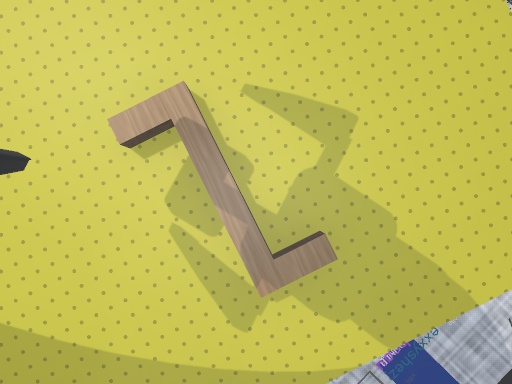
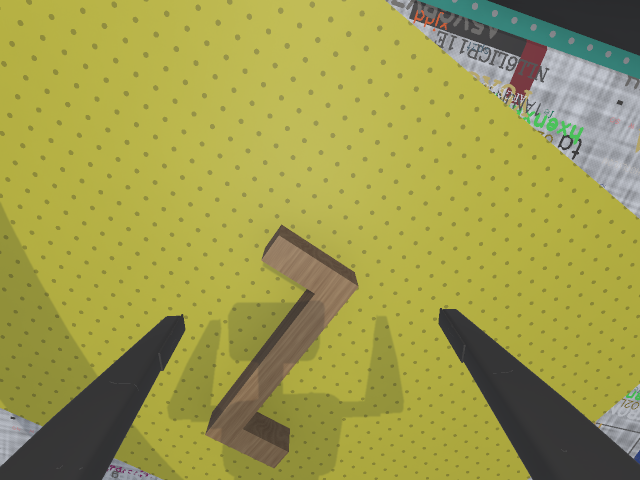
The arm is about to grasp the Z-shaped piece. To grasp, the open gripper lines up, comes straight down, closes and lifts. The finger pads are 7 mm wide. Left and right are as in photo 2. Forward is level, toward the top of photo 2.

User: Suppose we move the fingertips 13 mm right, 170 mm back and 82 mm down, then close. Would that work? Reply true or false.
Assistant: false

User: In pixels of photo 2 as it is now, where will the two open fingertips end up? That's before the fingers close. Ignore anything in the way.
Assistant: [262, 460] and [397, 455]

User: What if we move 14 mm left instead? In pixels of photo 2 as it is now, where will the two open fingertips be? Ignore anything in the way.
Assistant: [147, 322] and [403, 316]

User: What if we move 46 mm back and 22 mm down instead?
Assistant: [209, 379] and [415, 373]

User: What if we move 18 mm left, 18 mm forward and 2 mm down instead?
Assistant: [133, 279] and [395, 273]

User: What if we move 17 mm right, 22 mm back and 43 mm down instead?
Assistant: [248, 313] and [440, 308]

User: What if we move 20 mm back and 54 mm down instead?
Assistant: [219, 300] and [403, 296]

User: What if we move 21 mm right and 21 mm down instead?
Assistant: [247, 295] and [470, 290]

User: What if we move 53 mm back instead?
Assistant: [198, 426] and [426, 418]
